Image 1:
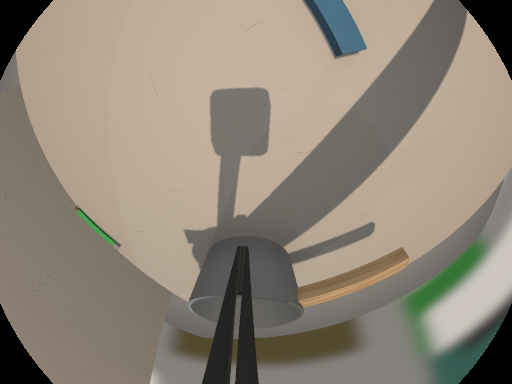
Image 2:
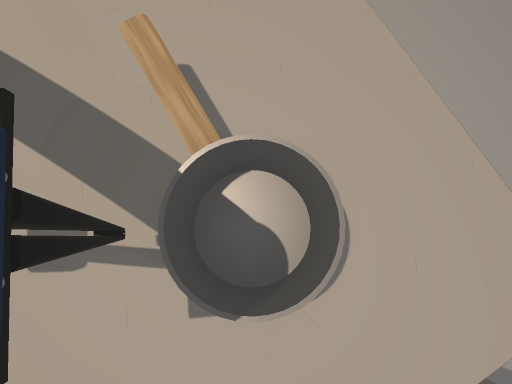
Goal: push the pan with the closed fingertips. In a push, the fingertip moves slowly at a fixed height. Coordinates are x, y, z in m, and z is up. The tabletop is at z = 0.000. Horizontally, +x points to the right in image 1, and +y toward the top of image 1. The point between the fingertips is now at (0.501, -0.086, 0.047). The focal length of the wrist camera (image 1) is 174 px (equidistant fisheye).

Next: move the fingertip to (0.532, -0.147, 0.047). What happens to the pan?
It slides, and turns clockwise by about 20° (seen from above).

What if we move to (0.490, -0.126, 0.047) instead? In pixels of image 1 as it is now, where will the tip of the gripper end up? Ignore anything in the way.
(233, 276)

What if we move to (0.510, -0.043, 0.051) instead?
(257, 200)

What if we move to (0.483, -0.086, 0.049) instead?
(218, 249)

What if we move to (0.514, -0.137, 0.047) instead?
(260, 282)

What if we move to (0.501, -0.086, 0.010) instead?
(246, 213)

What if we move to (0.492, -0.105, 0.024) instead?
(235, 240)

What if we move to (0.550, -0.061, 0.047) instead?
(322, 221)
